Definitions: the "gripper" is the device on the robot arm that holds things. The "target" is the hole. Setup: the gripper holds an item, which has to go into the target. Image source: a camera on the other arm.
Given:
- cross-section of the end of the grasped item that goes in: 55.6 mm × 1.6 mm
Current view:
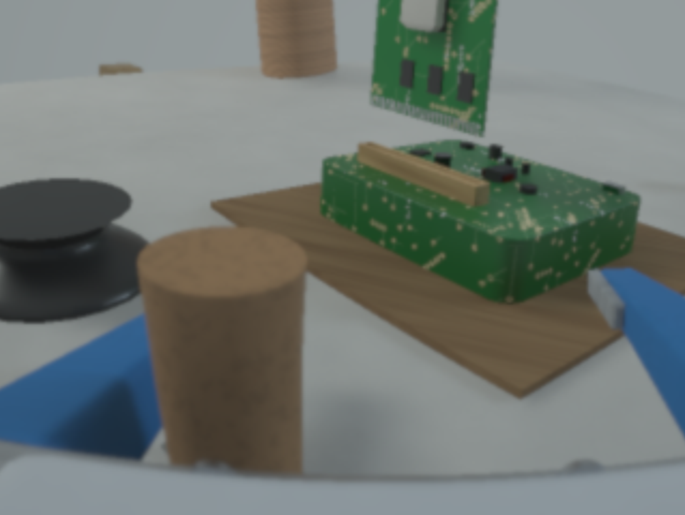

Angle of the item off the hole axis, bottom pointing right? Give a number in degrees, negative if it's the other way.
0
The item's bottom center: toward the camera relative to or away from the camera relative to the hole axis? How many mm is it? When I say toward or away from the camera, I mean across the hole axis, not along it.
Hard to tell from this view: somewhere between 6 mm toward and 6 mm away. I'd look again from closer, or from another side.
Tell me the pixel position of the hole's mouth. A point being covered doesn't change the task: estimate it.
(418, 161)
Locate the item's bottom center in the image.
(422, 119)
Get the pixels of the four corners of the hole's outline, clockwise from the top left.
(364, 143), (370, 142), (482, 182), (476, 183)
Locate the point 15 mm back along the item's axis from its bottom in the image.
(426, 76)
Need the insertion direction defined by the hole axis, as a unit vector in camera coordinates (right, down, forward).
[-0.09, 0.96, 0.26]
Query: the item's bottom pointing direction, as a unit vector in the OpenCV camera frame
[-0.09, 0.96, 0.26]
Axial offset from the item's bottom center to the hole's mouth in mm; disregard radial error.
15 mm
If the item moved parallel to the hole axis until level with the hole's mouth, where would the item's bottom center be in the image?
(418, 161)
